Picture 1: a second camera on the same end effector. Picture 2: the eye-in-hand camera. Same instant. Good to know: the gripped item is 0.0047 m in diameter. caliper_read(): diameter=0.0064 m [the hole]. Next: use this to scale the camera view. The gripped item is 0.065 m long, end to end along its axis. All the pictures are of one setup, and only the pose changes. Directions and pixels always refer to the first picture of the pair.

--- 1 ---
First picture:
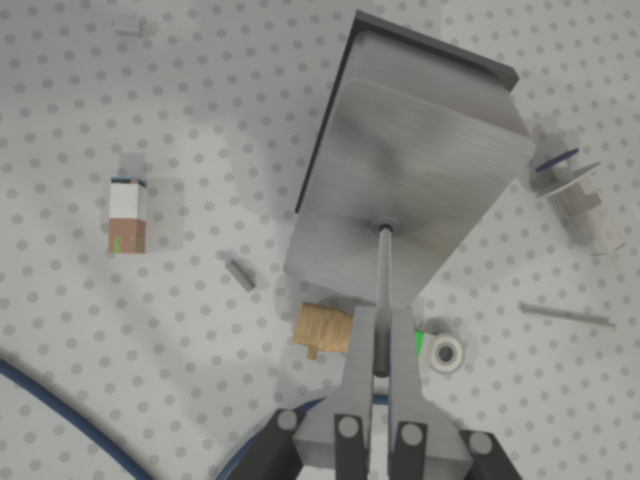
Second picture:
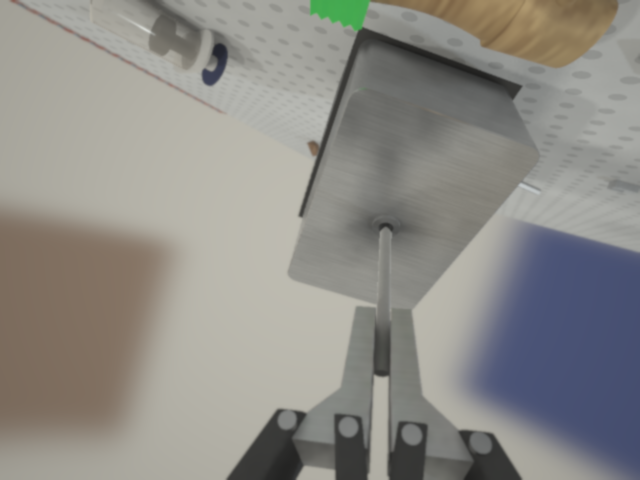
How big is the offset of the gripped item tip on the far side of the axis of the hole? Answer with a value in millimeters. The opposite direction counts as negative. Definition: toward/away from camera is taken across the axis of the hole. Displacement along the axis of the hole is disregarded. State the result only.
0.0
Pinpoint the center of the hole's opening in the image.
(385, 229)

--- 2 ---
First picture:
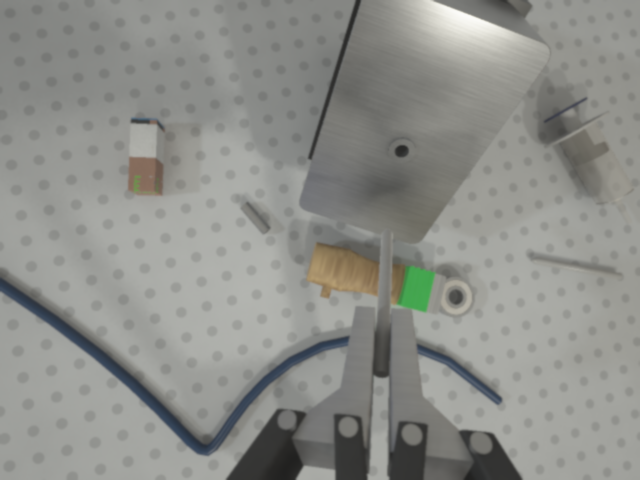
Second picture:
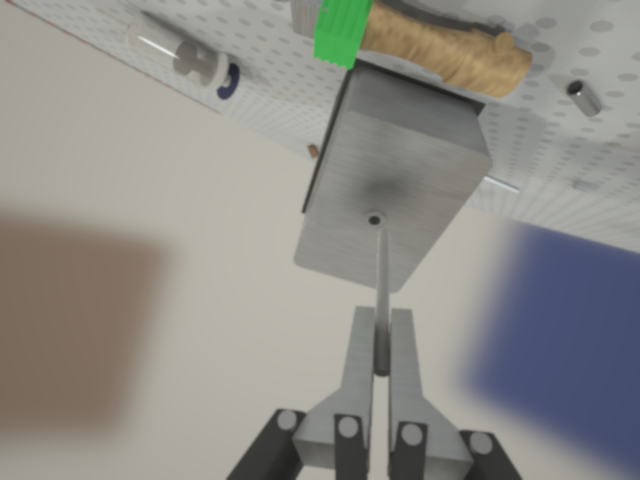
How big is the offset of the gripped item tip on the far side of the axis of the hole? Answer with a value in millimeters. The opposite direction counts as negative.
20.5
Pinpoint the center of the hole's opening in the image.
(401, 151)
